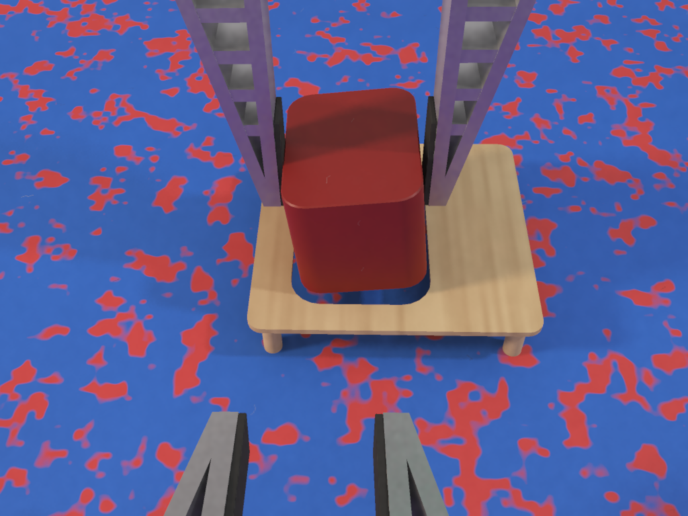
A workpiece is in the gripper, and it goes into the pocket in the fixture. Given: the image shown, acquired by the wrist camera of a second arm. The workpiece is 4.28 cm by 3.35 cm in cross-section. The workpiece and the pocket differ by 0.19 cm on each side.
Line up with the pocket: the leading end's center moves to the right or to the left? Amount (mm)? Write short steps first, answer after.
Leading end at (362, 231), pocket at (361, 238)
Gap along the axis ≈ 2.9 mm
Pushed straight in, it lands at (362, 238)
Its miss has a component of 1.2 px to the right
Scale that way ≈ 3.57 px/mm
Offset = 1.2 / 3.57 = 0.3 mm
So: Left, 0.3 mm

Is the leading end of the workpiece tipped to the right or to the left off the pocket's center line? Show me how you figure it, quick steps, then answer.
Leading end at (362, 231)
30 mm back along its center line: (351, 148)
If it were straight, that would be at (363, 148)
The difference has a component of 11.9 px to the left
At about 4.03 px/mm, that's 11.9 / 4.03 = 3.0 mm
Its top leans asin(3.0 / 30) = 6° that way, so its leading end points to the right
So: Right

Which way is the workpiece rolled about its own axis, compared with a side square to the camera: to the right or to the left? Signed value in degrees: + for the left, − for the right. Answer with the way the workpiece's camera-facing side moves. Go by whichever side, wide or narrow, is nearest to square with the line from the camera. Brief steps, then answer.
Across its leading end, its midline runs from (302, 235) to (423, 227)
Square to the camera, that would run from (302, 239) to (422, 223)
So it's rolled about 4° to the left
So: 4

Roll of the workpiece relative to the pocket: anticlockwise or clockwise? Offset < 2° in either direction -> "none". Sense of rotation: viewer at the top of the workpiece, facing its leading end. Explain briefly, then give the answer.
Across its leading end, its midline runs from (302, 235) to (423, 227)
Matched to the pocket, that would run from (302, 234) to (423, 227)
So it's rolled about 1° anticlockwise
So: none

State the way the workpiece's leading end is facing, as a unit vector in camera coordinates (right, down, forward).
[0.11, 0.66, 0.75]

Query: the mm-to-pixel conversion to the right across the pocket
3.6

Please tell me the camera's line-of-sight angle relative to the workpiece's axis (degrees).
44°

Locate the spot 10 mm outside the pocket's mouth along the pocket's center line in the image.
(361, 213)
